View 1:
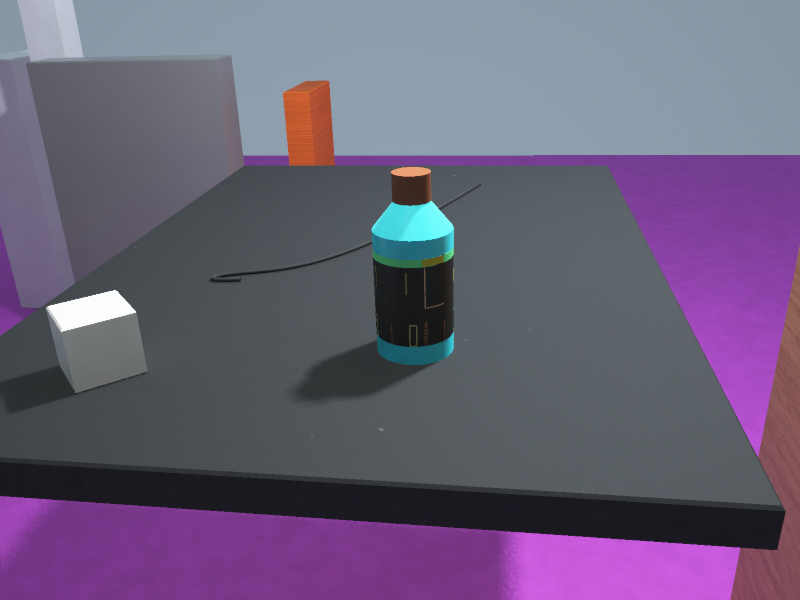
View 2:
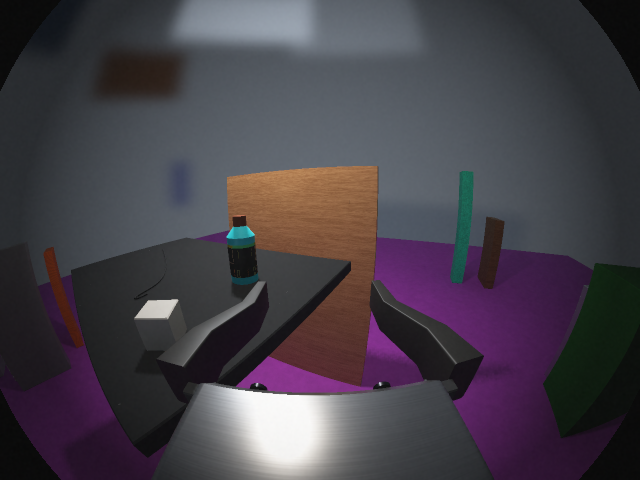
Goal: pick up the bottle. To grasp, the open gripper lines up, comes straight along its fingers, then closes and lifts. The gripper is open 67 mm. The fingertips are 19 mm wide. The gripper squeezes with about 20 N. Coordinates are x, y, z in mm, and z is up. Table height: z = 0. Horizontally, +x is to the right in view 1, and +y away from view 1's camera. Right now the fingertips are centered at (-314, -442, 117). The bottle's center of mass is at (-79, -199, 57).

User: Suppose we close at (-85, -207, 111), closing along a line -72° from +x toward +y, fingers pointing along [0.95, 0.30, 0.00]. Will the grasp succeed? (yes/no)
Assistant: no
